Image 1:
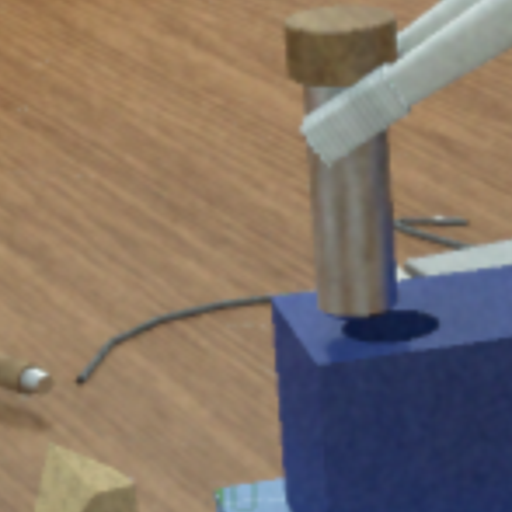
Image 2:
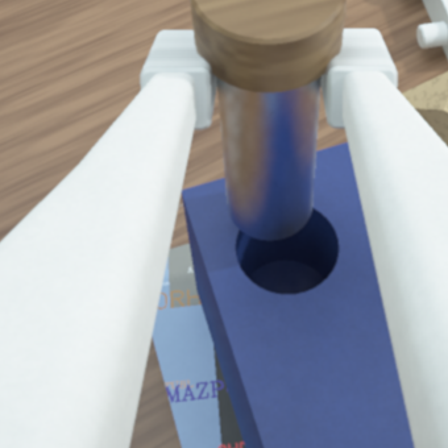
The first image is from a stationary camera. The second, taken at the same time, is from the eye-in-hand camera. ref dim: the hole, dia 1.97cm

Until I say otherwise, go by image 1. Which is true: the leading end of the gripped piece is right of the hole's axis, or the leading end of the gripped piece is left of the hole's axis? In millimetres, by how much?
left, 6 mm
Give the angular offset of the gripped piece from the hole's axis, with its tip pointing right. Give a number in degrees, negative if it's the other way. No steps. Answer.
0.0
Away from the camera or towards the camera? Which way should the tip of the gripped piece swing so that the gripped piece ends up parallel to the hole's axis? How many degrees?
0.0°
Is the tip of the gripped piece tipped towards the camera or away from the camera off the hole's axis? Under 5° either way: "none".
none
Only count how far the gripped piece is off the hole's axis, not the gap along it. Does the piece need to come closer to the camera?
No.
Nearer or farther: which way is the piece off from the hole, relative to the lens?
Nearer
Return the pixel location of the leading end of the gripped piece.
(358, 309)
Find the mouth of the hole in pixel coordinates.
(390, 326)
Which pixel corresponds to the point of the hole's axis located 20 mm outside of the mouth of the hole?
(384, 229)
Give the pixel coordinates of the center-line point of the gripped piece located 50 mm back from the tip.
(342, 63)
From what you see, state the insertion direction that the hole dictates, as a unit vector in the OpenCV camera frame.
[0.05, 0.97, 0.24]
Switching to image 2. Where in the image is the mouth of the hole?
(287, 246)
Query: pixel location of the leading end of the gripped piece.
(269, 206)
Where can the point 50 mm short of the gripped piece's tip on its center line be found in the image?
(268, 27)
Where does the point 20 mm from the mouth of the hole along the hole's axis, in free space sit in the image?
(288, 190)
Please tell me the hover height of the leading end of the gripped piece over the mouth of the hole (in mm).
5 mm
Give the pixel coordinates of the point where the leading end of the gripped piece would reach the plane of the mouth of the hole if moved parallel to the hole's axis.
(270, 219)
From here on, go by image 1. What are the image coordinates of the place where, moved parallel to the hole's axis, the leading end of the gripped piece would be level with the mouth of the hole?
(359, 332)
